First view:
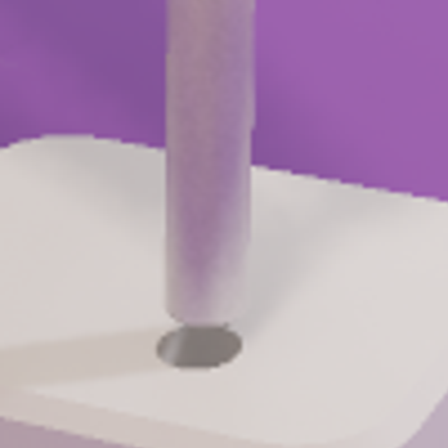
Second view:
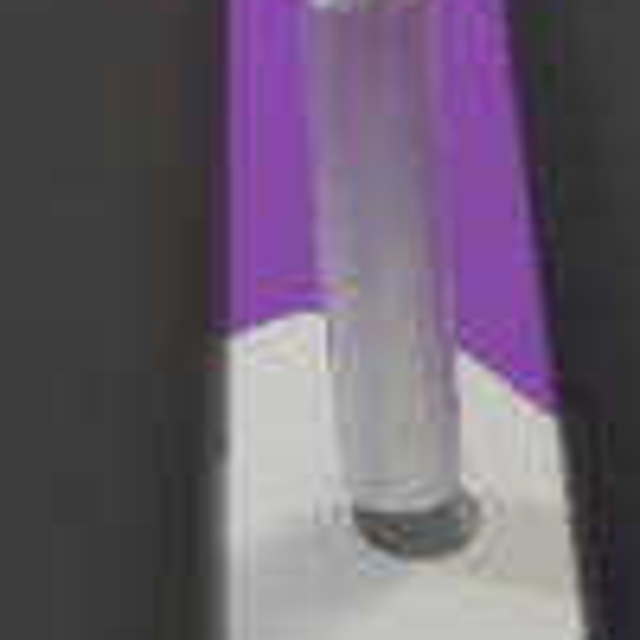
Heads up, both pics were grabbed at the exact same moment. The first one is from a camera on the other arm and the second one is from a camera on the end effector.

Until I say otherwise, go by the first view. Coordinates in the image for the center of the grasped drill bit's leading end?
(206,312)
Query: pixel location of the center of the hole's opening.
(199,346)
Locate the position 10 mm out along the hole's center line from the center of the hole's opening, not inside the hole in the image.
(194,246)
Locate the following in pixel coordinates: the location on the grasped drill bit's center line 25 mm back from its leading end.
(210,53)
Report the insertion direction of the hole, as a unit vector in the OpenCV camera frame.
[0.03, 0.96, 0.29]
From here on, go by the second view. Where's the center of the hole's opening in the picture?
(417,515)
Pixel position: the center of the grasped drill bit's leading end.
(400,480)
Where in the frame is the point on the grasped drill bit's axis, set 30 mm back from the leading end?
(371,49)
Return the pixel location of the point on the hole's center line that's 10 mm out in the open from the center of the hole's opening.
(418,379)
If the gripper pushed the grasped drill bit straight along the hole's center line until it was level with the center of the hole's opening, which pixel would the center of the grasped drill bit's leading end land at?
(400,519)
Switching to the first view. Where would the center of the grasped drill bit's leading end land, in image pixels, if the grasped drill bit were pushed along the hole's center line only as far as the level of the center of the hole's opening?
(207,341)
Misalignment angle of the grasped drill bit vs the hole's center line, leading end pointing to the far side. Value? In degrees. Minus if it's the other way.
-1.5
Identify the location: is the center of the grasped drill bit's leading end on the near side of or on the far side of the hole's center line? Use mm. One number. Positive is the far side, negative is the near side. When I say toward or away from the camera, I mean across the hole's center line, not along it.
+0.8
